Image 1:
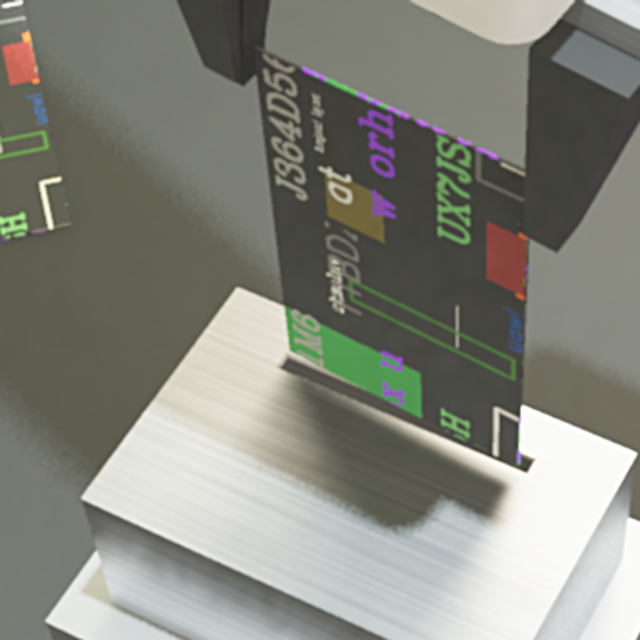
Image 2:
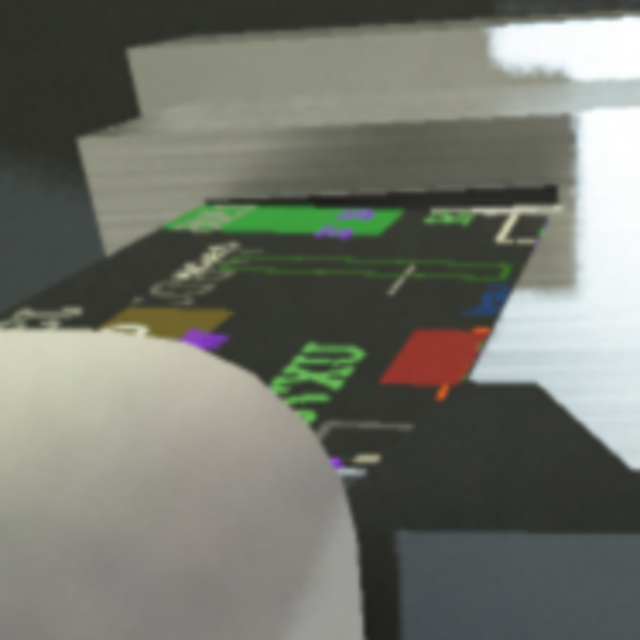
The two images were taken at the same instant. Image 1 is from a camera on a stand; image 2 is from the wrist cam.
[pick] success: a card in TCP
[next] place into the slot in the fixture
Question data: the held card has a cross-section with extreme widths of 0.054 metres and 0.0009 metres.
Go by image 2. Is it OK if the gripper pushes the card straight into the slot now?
No. Twist the card 4.1 degrees anticlockwise, as seen from its back end. Then push it straight in.
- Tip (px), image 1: [402, 407]
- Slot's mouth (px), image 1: [404, 412]
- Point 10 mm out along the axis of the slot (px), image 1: [403, 383]
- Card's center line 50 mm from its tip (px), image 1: [395, 247]
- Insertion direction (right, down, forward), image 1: [-0.01, 0.58, 0.82]
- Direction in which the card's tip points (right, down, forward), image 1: [-0.01, 0.57, 0.82]
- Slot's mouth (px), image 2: [378, 203]
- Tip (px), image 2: [374, 212]
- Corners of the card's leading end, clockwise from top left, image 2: [211, 204], [539, 214], [539, 220], [212, 210]
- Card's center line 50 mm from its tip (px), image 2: [255, 314]
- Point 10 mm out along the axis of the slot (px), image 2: [360, 219]
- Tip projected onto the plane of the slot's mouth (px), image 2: [378, 208]
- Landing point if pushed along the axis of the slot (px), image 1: [402, 414]
